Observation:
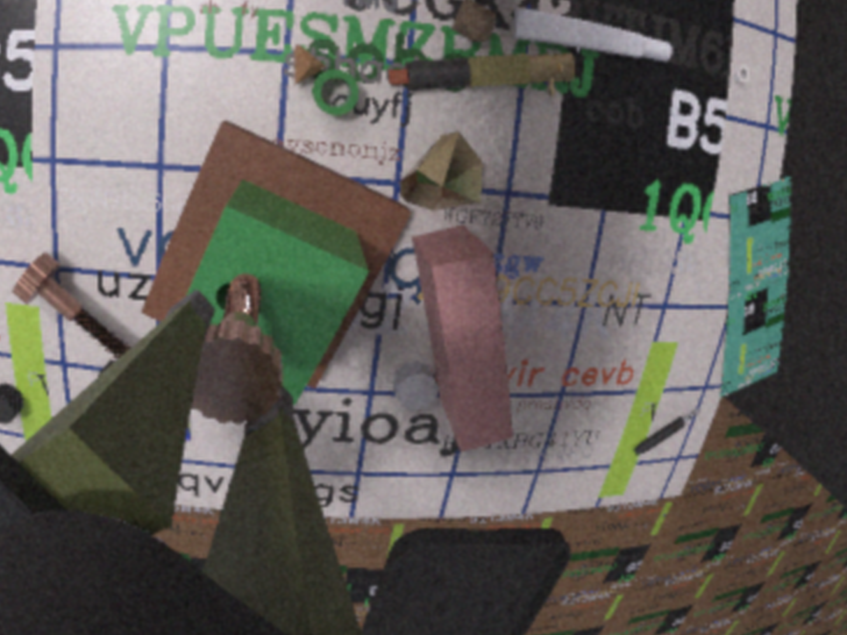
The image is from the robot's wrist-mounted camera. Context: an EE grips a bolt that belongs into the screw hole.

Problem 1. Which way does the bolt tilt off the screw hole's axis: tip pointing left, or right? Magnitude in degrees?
Left, 2°

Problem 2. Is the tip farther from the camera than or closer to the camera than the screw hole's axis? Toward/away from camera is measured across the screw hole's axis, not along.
Closer

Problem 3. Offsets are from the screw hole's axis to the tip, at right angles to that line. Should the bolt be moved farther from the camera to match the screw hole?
Yes

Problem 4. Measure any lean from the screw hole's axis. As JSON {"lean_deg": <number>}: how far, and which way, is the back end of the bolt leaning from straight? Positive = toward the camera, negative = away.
{"lean_deg": -2}

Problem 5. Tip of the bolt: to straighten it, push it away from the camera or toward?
Away
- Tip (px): [245, 287]
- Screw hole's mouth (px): [231, 297]
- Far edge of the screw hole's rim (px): [227, 311]
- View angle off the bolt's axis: 23°
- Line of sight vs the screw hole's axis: 23°
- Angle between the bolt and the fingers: 3°
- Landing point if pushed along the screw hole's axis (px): [246, 286]
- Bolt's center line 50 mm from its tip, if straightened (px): [230, 345]
